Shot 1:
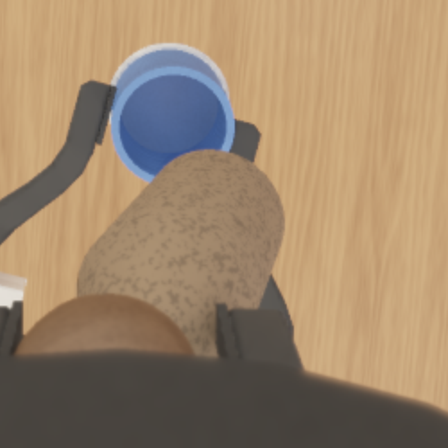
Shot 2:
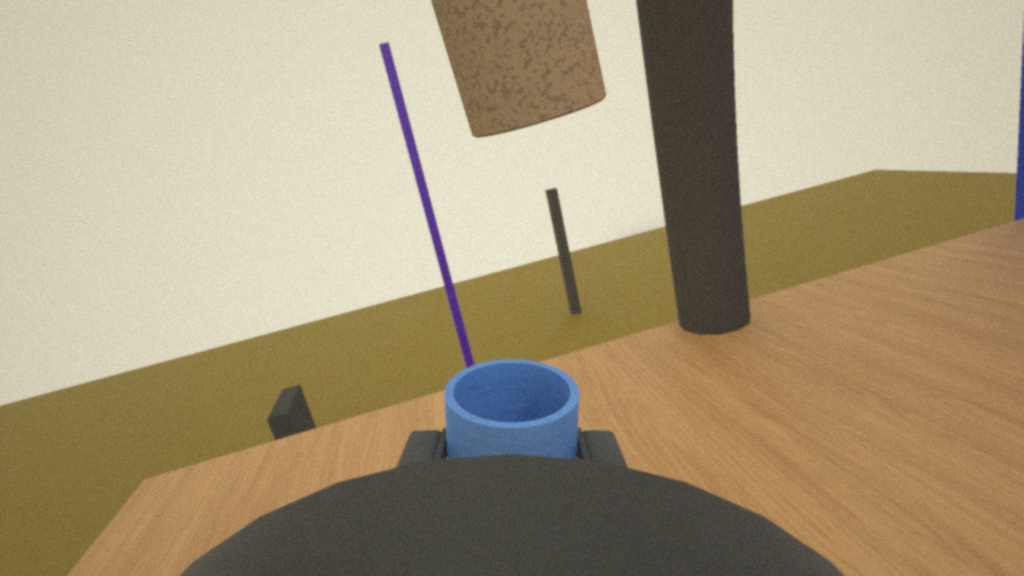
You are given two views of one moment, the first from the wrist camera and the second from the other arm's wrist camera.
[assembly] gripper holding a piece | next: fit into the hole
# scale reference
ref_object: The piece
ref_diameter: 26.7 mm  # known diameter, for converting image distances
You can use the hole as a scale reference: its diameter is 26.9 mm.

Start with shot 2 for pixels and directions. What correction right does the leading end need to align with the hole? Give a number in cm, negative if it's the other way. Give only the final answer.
-0.51
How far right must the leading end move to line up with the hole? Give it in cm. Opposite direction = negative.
-0.51
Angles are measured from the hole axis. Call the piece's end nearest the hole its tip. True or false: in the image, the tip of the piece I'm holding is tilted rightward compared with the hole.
True
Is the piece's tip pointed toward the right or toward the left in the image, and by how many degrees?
Toward the right, 16°
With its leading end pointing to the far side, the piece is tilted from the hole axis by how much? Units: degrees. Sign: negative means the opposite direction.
3
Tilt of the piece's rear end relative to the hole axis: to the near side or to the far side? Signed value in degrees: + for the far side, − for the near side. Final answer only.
-3
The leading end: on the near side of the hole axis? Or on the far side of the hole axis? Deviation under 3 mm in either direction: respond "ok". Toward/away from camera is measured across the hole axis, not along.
ok
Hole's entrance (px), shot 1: (172, 127)
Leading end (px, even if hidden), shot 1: (213, 218)
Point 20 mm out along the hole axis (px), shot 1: (177, 150)
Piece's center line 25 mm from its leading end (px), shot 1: (184, 266)
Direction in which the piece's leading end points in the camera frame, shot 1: [0.27, -0.16, 0.95]
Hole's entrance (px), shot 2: (511, 389)
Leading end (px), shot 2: (538, 117)
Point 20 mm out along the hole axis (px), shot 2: (511, 308)
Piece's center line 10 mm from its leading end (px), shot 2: (524, 63)
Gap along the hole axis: 5.96 cm
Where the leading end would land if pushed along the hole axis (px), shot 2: (534, 390)
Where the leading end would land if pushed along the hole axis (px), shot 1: (192, 133)
